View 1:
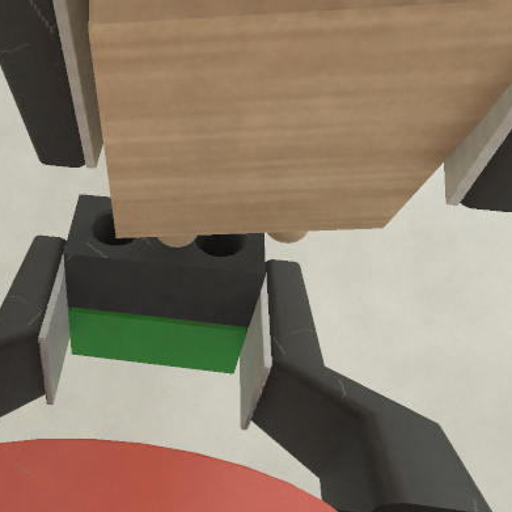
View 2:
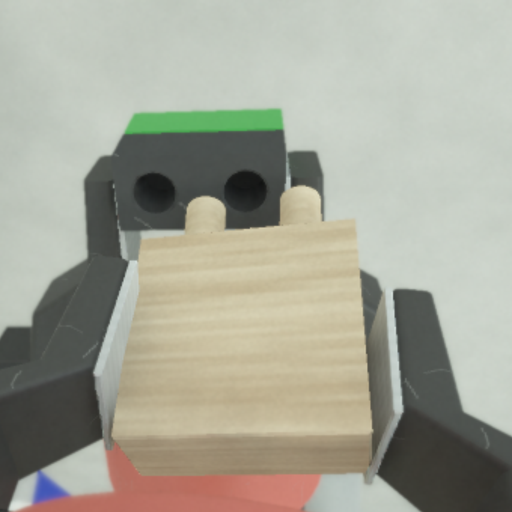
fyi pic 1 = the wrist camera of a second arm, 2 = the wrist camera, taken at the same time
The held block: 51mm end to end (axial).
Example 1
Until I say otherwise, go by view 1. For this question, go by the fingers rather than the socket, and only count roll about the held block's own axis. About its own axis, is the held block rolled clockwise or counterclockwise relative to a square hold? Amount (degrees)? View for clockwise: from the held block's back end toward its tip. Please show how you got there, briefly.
Across its tip, its midline runs from (154, 228) to (307, 223)
Square in the fingers, that would run from (155, 214) to (307, 237)
So it's rolled about 12° counterclockwise
Answer: counterclockwise, 12°
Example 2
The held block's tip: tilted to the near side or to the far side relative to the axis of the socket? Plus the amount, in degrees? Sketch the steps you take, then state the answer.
If it were straight, the held block would be seen about 49° from end-on
It's seen about 27° from end-on
Its back end leans 49 - 27 = 22° to the near side, so its tip points to the far side
Answer: far side, 22°
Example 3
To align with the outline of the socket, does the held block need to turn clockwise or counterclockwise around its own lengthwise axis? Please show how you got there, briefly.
Across its tip, its midline runs from (154, 228) to (307, 223)
Matched to the socket, that would run from (155, 219) to (308, 232)
So it's rolled about 8° counterclockwise
Answer: clockwise
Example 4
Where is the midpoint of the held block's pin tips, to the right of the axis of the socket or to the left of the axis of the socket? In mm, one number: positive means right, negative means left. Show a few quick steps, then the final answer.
Tip at (230, 225), socket at (166, 231)
Gap along the axis ≈ 3.4 mm
Pushed straight in, it lands at (227, 241)
Its miss has a component of 61.0 px right
Scale that way ≈ 5.99 px/mm
Offset = 61.0 / 5.99 = 10.2 mm
Answer: 10.2
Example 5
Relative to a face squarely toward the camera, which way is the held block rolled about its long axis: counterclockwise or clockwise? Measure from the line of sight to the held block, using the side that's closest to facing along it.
counterclockwise
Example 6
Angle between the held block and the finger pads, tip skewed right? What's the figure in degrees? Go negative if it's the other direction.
-4
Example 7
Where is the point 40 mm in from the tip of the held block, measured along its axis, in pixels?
(288, 41)
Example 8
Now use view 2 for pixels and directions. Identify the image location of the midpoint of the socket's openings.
(199, 193)
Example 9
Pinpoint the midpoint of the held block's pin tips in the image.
(252, 203)
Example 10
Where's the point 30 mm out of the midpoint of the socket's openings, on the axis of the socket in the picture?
(185, 268)
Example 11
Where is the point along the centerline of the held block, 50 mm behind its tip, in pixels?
(244, 452)
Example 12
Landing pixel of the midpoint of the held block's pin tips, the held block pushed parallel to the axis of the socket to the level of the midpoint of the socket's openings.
(252, 196)
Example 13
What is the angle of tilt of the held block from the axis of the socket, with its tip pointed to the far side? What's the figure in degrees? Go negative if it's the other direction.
-22
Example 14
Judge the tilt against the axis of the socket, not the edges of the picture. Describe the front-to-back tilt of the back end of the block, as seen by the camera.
Leaning away from the camera
